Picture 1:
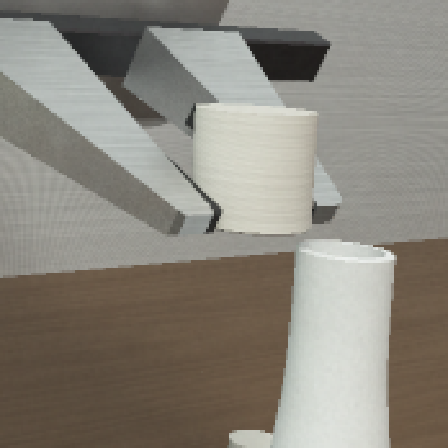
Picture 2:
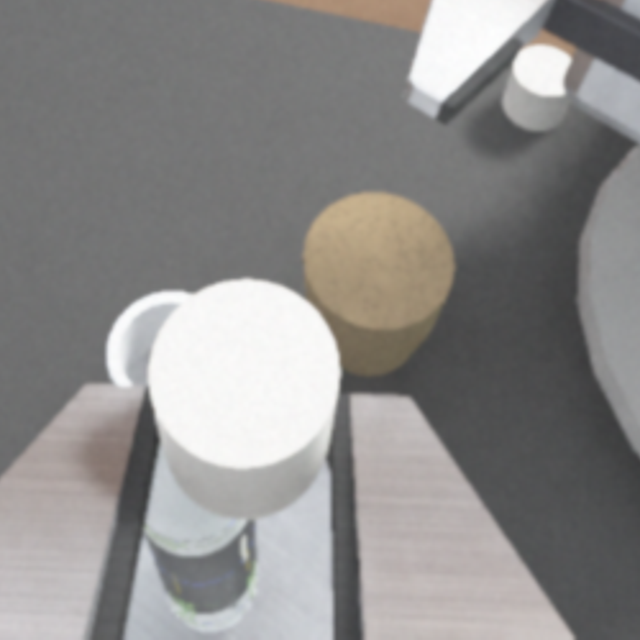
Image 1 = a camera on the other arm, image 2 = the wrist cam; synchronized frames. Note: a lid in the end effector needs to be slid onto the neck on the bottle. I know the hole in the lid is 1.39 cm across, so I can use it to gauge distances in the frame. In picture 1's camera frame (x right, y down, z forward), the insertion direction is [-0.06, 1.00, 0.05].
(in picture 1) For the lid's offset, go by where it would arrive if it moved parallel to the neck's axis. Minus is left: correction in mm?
13.4 mm
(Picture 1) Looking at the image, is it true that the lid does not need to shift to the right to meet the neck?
No
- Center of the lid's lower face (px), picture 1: [249, 224]
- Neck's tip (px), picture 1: [345, 249]
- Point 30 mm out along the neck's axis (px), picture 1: [360, 36]
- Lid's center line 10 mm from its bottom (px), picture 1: [253, 154]
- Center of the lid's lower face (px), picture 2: [246, 431]
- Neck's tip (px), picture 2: [167, 347]
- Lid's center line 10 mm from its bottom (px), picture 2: [245, 394]
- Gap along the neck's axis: 2.4 mm
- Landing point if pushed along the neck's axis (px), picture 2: [246, 439]
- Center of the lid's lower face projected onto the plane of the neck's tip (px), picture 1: [247, 240]
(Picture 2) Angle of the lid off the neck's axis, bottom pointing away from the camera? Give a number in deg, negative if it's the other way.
+0.1
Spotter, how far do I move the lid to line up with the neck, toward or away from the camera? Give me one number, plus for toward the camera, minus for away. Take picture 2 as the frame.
-11.4 mm
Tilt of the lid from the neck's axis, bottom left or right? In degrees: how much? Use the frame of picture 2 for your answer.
0.6 degrees left
